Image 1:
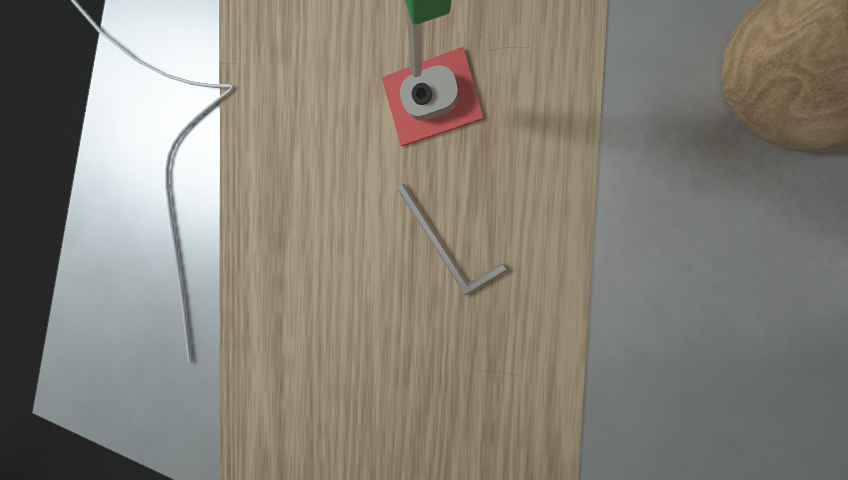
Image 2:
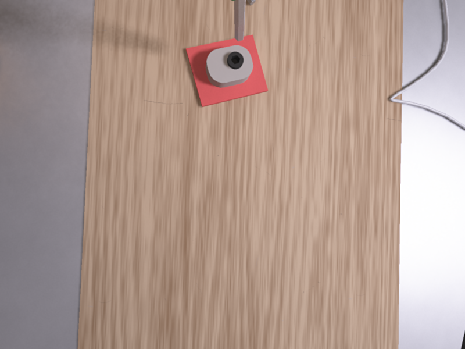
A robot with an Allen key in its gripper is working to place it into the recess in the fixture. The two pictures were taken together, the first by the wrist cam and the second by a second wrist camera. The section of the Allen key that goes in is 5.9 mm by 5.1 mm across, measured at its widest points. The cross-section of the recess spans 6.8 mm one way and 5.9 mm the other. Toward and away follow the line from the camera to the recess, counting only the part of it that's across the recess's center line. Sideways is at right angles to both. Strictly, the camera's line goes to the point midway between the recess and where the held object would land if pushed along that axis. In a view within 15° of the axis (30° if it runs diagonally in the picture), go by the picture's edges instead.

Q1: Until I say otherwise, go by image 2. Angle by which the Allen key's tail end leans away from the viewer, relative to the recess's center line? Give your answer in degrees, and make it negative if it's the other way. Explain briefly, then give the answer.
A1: Lower end at (239, 36)
30 mm back along its center line: (239, 10)
If it were straight, that would be at (250, 8)
The difference has a component of 5.8 px toward the viewer
At about 1.91 px/mm, that's 5.8 / 1.91 = 3.0 mm
Its tail end leans asin(3.0 / 30) = 6° that way, so its lower end points away from the viewer
So: -6
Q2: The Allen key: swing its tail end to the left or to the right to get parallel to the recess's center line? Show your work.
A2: Lower end at (239, 36)
30 mm back along its center line: (239, 10)
If it were straight, that would be at (250, 8)
The difference has a component of 9.1 px to the left
At about 2.04 px/mm, that's 9.1 / 2.04 = 4.5 mm
Its tail end leans asin(4.5 / 30) = 9° that way, so its lower end points to the right
So: right
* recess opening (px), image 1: (421, 93)
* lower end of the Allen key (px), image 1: (416, 71)
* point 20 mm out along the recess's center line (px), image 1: (414, 80)
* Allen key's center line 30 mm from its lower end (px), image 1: (415, 39)
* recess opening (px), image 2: (235, 59)
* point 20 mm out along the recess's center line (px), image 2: (241, 46)
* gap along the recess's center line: 31.5 mm
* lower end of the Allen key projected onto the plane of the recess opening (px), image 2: (231, 58)
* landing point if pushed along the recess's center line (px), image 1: (426, 93)
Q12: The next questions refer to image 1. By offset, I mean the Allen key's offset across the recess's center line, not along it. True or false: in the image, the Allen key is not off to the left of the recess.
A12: True
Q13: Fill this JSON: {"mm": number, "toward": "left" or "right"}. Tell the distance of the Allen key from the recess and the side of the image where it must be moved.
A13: {"mm": 2.7, "toward": "left"}
